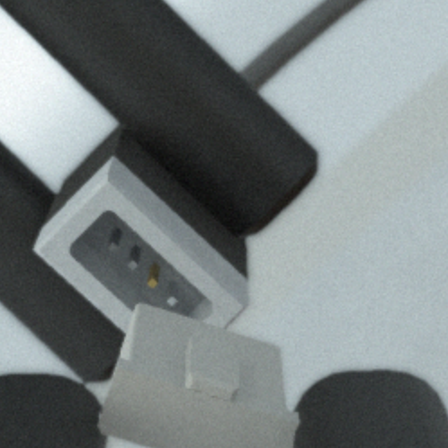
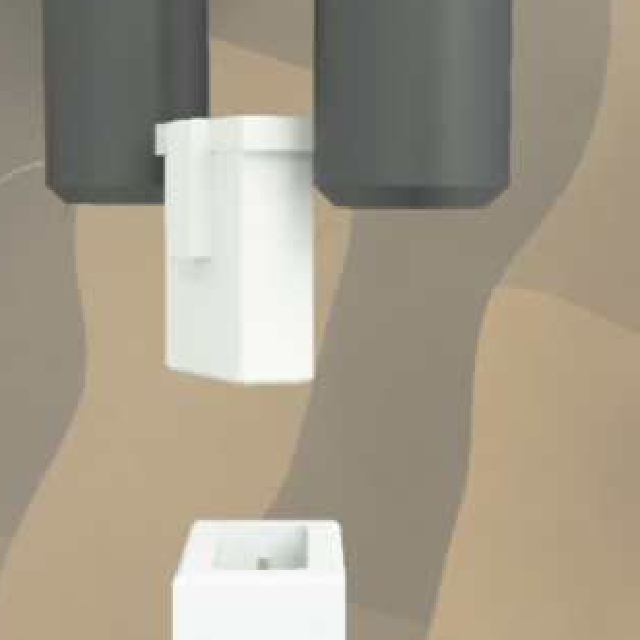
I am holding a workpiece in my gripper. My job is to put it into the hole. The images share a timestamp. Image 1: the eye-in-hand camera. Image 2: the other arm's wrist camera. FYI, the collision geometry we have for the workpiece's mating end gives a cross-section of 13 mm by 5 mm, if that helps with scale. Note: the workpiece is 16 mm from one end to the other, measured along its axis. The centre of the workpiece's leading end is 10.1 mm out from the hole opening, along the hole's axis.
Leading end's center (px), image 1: (201,349)
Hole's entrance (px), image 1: (141,279)
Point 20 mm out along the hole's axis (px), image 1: (127,357)
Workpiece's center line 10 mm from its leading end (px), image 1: (199,395)
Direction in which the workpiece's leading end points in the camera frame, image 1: [-0.01, -0.24, 0.97]
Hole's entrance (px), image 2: (262,546)
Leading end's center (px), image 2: (236,374)
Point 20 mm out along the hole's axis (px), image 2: (261,224)
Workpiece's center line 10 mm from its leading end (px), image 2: (236,220)
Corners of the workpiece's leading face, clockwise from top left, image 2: (164,368), (232,365), (315,382), (241,385)
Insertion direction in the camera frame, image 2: [0.00, 0.99, 0.14]
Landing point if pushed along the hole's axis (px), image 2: (237,527)
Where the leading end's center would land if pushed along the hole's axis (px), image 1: (203,310)
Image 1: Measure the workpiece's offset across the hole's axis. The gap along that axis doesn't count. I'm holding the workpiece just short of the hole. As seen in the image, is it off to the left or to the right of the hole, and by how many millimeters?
To the right, 6 mm
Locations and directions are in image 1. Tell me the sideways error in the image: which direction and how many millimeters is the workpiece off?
Right, 6 mm
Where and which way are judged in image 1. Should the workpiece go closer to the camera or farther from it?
Closer
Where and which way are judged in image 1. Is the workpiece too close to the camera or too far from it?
Too far
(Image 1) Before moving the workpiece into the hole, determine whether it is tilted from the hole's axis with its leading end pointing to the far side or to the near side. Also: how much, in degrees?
1° to the near side
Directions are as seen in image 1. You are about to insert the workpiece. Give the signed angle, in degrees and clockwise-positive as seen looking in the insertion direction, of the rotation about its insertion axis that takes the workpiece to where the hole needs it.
+26°
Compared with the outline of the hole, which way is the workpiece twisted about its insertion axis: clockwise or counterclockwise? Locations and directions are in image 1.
It's twisted counterclockwise.
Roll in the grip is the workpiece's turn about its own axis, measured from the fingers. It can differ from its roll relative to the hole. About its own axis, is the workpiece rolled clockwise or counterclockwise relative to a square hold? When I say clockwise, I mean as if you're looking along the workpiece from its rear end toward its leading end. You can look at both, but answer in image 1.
Clockwise
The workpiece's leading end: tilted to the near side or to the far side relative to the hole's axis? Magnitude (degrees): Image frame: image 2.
1° to the near side
